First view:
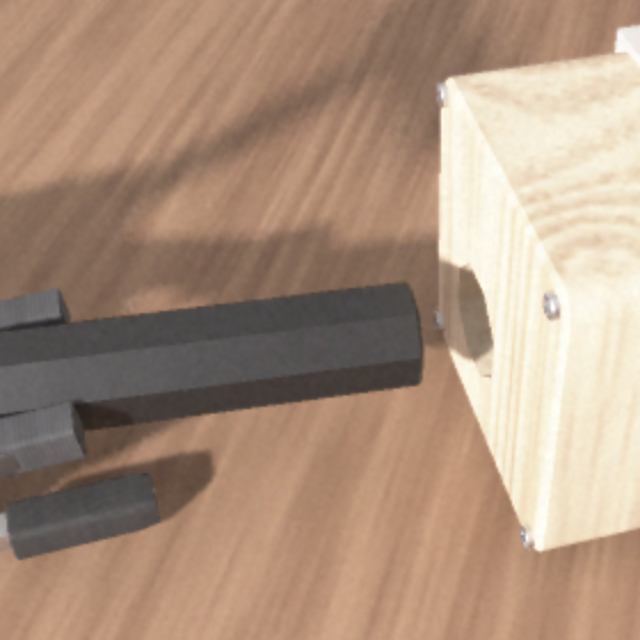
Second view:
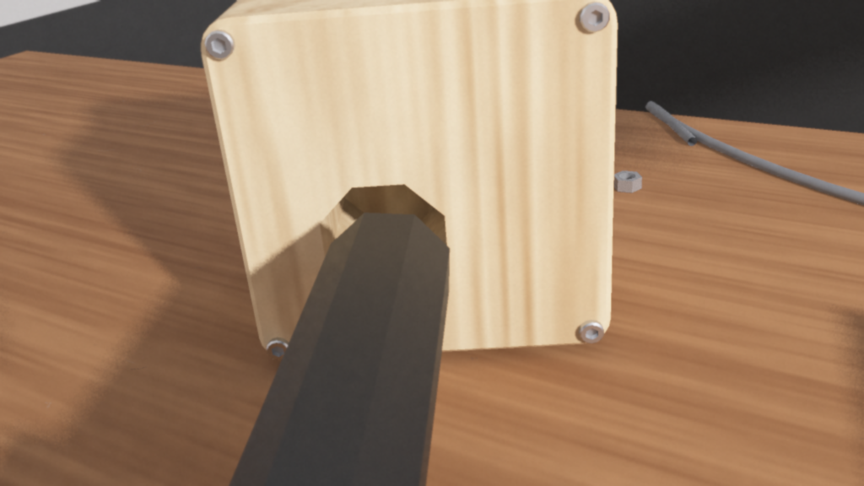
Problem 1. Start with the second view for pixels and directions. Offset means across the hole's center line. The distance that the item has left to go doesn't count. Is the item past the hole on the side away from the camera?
No
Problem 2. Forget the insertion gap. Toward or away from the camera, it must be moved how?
Away from the camera
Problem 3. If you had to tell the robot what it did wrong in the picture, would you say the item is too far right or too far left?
I'd say it's too far right.
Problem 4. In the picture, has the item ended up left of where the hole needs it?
No
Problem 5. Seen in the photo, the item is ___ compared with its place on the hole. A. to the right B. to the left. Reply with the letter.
A
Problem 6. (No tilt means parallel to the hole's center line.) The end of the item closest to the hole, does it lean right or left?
It leans right.
